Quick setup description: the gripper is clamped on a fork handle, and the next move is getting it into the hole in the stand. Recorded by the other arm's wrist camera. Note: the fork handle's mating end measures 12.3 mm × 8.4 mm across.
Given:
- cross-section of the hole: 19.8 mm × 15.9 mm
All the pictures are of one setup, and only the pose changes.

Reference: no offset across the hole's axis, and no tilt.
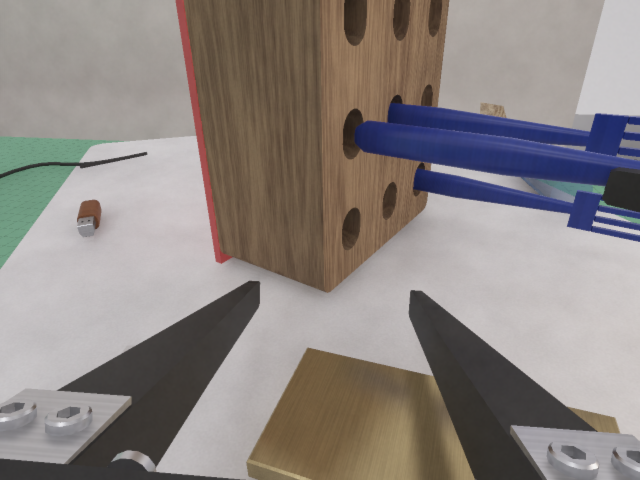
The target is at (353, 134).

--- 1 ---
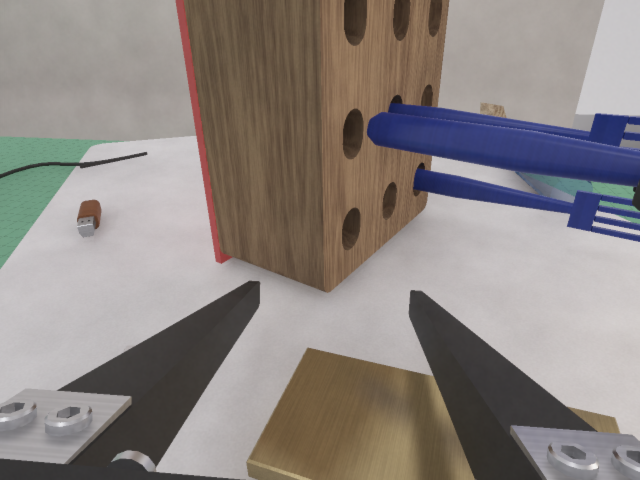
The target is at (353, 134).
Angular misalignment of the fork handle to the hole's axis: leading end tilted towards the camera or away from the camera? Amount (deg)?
Away, 8°
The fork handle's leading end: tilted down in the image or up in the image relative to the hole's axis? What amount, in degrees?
Up, 1°
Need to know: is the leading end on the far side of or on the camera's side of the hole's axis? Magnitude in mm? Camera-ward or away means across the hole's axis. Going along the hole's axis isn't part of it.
Camera's side, 2.9 mm
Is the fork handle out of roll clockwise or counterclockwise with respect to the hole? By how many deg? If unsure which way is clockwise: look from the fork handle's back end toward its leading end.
Clockwise, 19°
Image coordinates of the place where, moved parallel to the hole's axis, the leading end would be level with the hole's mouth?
(351, 124)

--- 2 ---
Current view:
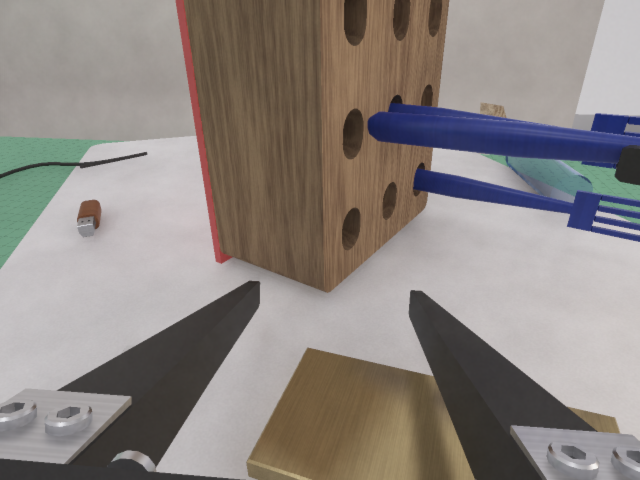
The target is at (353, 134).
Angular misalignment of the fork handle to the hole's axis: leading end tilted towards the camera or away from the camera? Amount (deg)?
Towards, 1°
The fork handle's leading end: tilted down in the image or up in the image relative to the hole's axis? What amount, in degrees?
Down, 2°
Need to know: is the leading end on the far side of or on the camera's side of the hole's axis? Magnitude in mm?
Far side, 7.2 mm
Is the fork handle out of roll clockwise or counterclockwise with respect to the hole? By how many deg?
Counterclockwise, 24°
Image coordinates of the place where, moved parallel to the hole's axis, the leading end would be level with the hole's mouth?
(363, 124)

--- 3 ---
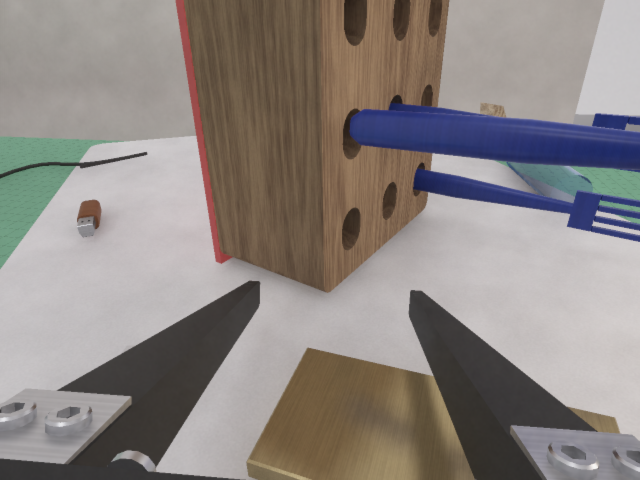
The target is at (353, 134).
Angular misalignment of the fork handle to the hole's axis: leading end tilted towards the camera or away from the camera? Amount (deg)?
0°
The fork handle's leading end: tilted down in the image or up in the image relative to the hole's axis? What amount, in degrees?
Down, 2°
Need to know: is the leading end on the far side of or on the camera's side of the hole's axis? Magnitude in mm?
Camera's side, 16.4 mm
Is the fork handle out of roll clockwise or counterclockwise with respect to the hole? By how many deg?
Clockwise, 10°
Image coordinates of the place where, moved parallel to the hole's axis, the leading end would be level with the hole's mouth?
(332, 123)

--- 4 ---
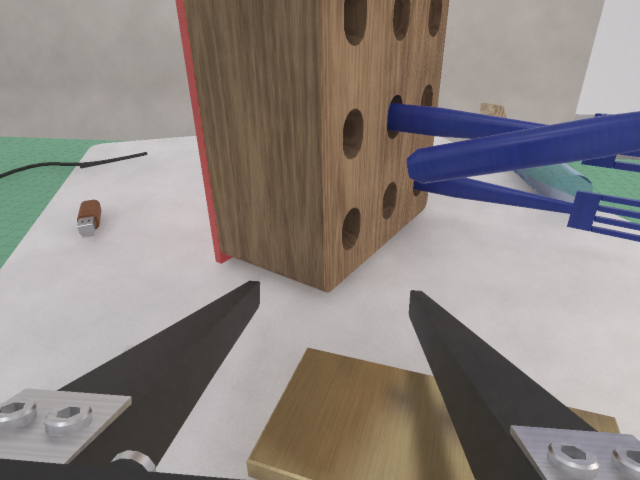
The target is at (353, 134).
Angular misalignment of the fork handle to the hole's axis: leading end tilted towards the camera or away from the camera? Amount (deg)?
Towards, 9°
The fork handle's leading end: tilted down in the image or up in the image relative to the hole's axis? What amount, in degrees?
Down, 19°
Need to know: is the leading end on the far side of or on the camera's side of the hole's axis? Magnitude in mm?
Camera's side, 7.5 mm
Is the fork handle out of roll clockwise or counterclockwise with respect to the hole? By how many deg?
0°
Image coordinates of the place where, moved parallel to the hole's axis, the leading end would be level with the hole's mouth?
(340, 156)

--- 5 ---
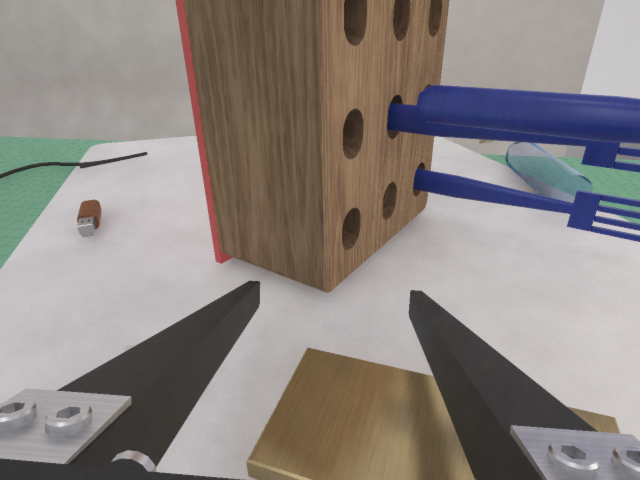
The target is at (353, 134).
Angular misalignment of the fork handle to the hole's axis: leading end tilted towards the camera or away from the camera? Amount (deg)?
0°
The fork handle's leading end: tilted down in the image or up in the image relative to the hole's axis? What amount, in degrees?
0°
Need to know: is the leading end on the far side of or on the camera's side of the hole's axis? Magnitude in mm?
Camera's side, 4.4 mm
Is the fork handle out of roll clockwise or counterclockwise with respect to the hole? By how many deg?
Clockwise, 18°
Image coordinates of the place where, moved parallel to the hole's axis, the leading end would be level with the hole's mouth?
(352, 96)

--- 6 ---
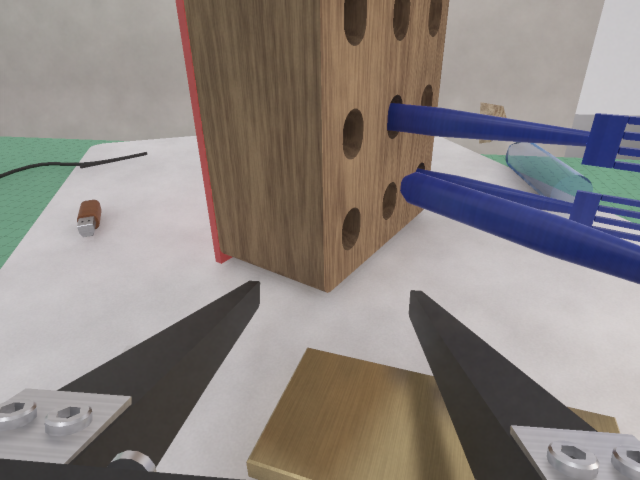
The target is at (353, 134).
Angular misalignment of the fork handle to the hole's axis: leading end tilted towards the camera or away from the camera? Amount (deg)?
Away, 14°
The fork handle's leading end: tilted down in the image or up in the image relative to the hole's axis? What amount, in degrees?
Up, 6°
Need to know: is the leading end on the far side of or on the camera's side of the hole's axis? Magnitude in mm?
Far side, 5.2 mm
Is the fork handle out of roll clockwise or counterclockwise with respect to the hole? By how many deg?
Clockwise, 3°
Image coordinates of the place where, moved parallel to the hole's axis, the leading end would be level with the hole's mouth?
(352, 174)

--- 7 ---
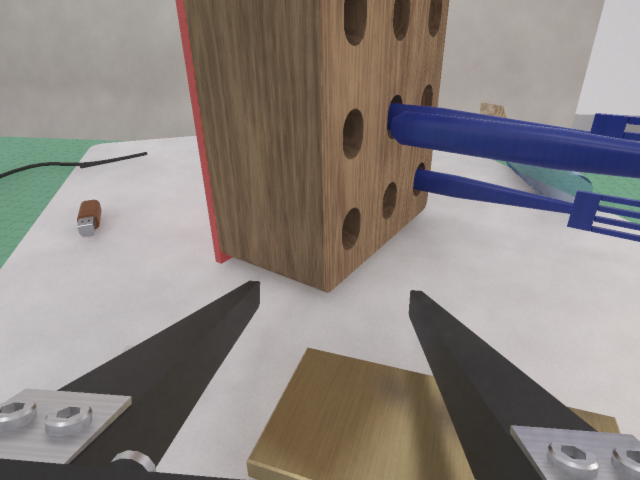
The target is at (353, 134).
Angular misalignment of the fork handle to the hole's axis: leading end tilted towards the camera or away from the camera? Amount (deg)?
Away, 3°
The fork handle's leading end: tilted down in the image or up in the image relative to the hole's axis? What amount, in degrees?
Up, 1°
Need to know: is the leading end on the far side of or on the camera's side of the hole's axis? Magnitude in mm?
Far side, 2.6 mm
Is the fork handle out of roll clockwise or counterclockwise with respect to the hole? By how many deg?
0°
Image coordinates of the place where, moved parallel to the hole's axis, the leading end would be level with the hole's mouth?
(358, 122)
